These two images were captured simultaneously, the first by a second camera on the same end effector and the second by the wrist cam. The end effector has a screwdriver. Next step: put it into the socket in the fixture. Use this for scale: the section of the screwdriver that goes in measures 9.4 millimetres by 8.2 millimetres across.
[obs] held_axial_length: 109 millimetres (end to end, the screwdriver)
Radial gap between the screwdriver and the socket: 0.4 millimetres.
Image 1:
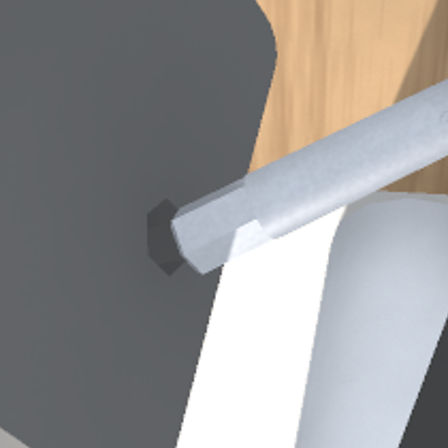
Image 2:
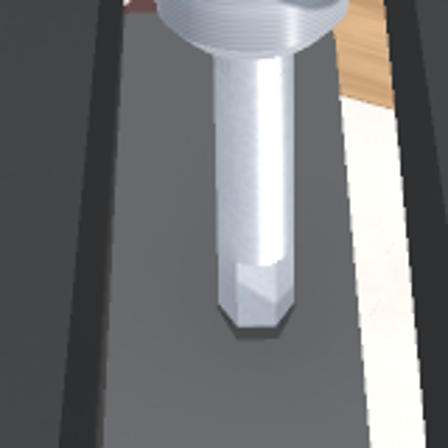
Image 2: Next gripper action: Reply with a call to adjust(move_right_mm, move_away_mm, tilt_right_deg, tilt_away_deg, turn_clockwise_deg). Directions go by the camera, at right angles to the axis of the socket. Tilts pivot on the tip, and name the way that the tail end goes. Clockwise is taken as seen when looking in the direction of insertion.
adjust(0.0, 1.8, 0, -19, 0)
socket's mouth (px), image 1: (168, 236)
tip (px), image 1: (186, 243)
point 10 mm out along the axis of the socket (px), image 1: (240, 220)
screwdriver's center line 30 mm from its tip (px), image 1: (404, 137)
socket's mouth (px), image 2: (256, 306)
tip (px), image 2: (256, 306)
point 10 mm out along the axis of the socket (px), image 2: (256, 262)
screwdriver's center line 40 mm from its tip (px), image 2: (253, 24)
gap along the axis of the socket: 3 mm
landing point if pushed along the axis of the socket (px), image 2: (256, 319)
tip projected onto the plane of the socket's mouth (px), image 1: (164, 248)
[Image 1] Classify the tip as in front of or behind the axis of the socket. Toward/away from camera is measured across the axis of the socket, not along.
in front
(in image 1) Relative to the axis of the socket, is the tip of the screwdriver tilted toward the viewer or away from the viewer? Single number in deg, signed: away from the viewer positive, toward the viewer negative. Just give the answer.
-13
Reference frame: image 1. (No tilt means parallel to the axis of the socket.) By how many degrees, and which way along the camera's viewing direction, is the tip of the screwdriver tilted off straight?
13° toward the camera
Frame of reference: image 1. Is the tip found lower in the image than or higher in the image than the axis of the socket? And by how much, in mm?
lower, 1 mm
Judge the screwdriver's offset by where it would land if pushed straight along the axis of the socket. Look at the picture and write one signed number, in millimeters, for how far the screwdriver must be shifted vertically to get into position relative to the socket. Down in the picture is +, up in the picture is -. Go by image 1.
-1 mm
